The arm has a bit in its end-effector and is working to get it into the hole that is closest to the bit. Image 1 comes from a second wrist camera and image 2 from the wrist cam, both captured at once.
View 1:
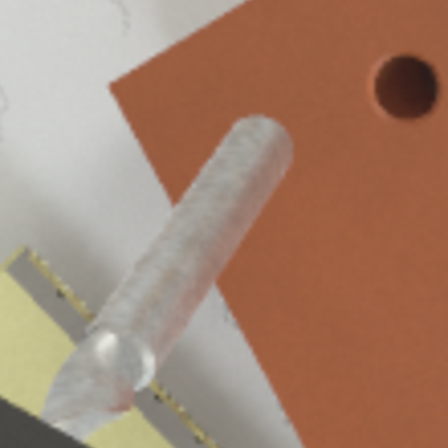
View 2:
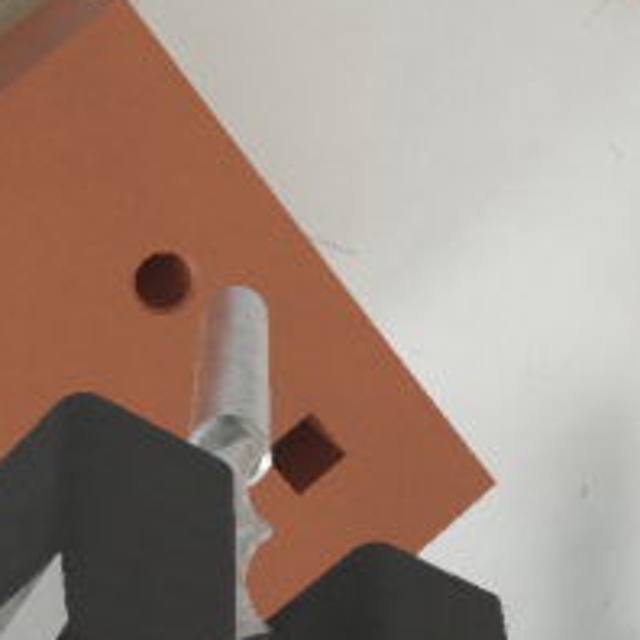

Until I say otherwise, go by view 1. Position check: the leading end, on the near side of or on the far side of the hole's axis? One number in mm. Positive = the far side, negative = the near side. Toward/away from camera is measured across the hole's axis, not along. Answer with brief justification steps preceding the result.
View 1: leading end at (263,144), hole at (404,88)
View 2: leading end at (234,315), hole at (164,281)
Let g be the gap along the axis, d the offset away from view 1's camera, and s the offset downward in view 1
s ≈ 0.1 mm
In view 1 it looks 11.9 mm out along the axis: 0.27 g + 0.96 d = 11.9
In view 2 it looks 6.3 mm out along the axis: 0.36 g - 0.88 d - 0.32 s = 6.3
Solving: g = 28.4 mm, d = 4.4 mm
Answer: 4.4

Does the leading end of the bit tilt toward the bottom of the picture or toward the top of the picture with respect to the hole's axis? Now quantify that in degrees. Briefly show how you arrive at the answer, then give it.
Leading end at (263,144)
30 mm back along its center line: (127,342)
If it were straight, that would be at (119,200)
The difference has a component of 137.1 px toward the bottom of the picture
At about 15.06 px/mm, that's 137.1 / 15.06 = 9.1 mm
Its tail end leans asin(9.1 / 30) = 18° that way, so its leading end points toward the top of the picture
Answer: up, 18°

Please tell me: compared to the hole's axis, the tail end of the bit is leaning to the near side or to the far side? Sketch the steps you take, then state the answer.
Leading end at (263,144)
30 mm back along its center line: (127,342)
If it were straight, that would be at (119,200)
The difference has a component of 54.1 px to the far side
At about 13.72 px/mm, that's 54.1 / 13.72 = 3.9 mm
Its tail end leans asin(3.9 / 30) = 7° that way, so its leading end points to the near side
Answer: far side
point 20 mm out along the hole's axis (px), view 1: (342,112)
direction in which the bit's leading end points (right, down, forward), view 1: [0.40, -0.50, 0.77]
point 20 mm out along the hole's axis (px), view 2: (228,331)
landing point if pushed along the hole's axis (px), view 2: (142,245)
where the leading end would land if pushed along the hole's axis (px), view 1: (360,106)
